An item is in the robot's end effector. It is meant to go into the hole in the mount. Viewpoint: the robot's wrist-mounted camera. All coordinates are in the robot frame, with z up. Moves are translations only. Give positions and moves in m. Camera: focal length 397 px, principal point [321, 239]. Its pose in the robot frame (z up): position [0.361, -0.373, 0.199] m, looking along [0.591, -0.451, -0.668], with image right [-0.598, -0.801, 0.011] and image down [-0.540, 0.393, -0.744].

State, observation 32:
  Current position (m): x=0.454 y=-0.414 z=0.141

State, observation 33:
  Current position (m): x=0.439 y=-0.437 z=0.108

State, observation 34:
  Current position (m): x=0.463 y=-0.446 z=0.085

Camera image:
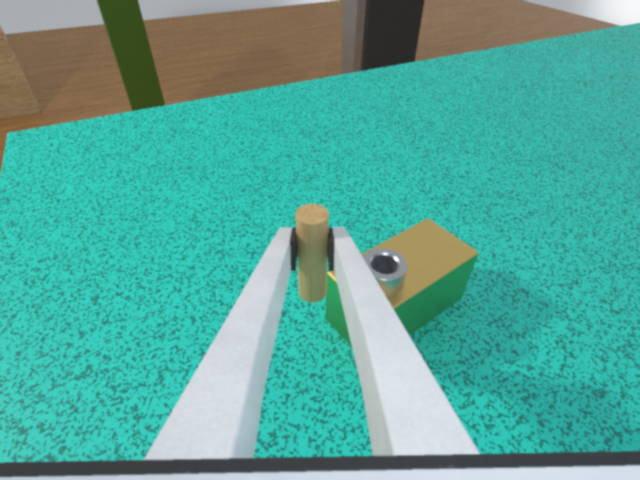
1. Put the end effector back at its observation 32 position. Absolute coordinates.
x=0.454 y=-0.414 z=0.141
